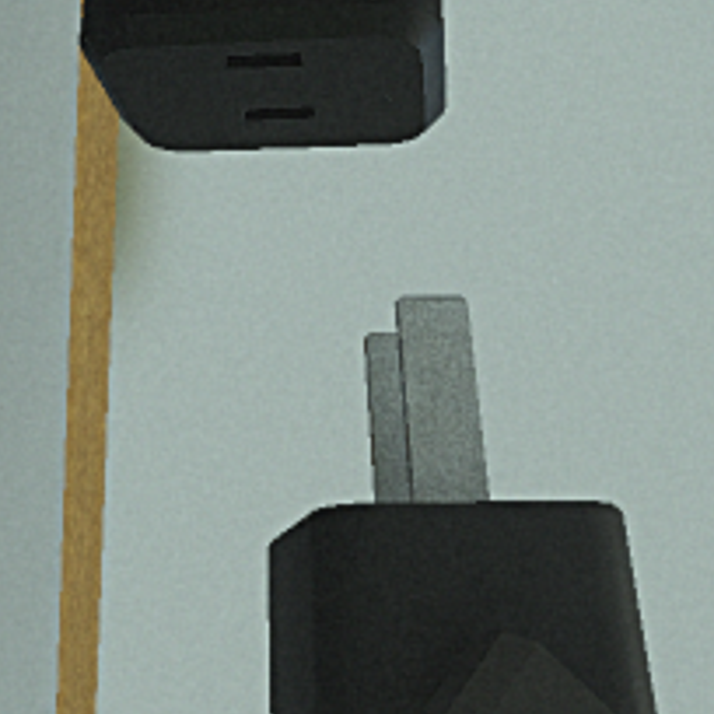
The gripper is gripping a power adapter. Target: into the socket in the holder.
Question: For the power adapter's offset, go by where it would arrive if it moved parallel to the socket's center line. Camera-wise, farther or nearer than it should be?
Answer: Farther
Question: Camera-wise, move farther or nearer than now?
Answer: Nearer
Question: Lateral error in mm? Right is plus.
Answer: 13.4 mm
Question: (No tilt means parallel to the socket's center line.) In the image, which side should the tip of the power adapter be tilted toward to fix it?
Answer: Right
